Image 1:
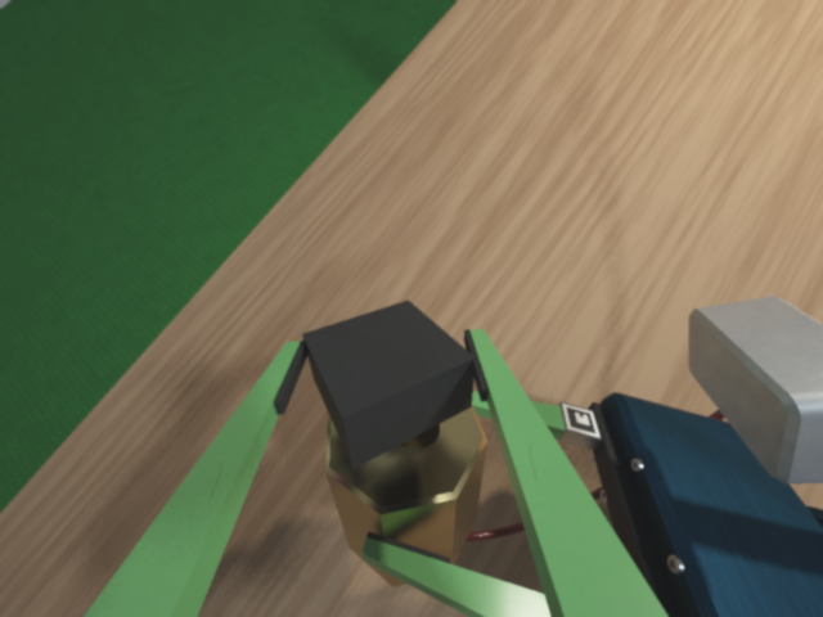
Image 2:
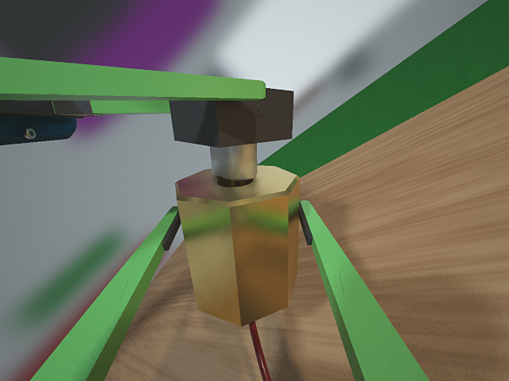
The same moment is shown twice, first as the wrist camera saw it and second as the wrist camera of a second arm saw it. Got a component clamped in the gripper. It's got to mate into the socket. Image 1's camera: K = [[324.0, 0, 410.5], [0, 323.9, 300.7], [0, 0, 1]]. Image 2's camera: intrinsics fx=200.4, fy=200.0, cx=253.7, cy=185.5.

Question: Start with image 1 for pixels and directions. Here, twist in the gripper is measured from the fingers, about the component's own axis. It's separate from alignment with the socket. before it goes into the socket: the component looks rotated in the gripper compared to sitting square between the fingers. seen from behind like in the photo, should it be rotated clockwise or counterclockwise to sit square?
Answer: clockwise
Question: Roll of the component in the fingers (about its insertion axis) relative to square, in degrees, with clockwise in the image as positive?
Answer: -28.3°
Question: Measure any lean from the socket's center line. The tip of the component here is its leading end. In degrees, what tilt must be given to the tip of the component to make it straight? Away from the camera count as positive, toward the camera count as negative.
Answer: +1.8°
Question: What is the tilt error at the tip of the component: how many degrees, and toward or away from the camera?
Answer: 1.8° toward the camera
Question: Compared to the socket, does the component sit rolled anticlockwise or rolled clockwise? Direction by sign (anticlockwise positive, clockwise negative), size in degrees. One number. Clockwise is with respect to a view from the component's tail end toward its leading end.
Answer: 42.1
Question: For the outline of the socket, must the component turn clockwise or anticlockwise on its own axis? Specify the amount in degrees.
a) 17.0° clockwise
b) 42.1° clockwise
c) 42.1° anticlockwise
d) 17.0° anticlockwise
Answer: b
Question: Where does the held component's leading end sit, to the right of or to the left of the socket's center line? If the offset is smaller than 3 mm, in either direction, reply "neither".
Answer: left
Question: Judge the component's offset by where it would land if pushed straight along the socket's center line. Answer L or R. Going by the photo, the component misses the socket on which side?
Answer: L
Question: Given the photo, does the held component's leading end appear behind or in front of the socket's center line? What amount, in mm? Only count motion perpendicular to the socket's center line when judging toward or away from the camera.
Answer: 0.0 mm
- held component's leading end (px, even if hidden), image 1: x=391, y=425
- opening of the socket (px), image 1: x=403, y=425
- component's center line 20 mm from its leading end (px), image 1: x=387, y=387
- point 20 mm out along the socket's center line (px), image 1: x=400, y=388
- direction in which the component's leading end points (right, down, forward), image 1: [0.04, 0.86, 0.51]
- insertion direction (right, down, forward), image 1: [0.04, 0.84, 0.53]
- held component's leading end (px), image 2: x=233, y=174
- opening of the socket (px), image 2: x=236, y=177
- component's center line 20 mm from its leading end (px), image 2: x=231, y=134
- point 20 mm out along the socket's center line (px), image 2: x=232, y=136
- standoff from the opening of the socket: 0.9 mm
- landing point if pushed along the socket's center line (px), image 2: x=234, y=175
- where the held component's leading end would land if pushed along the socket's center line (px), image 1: x=391, y=427
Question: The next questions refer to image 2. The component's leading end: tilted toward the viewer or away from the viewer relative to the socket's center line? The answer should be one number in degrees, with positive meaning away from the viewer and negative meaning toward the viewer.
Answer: -0.3
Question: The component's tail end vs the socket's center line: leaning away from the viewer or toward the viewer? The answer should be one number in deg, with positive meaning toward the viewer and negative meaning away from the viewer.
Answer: -0.3
